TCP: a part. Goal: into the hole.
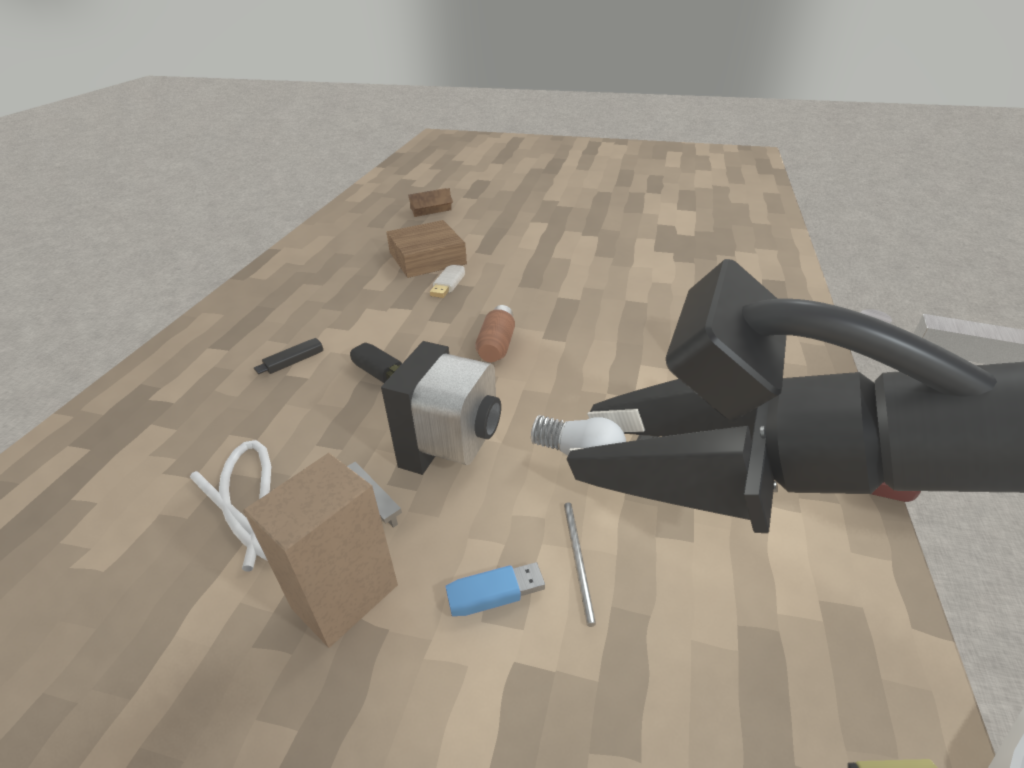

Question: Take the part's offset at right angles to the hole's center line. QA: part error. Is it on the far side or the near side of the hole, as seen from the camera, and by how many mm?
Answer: Far side, 15.2 mm
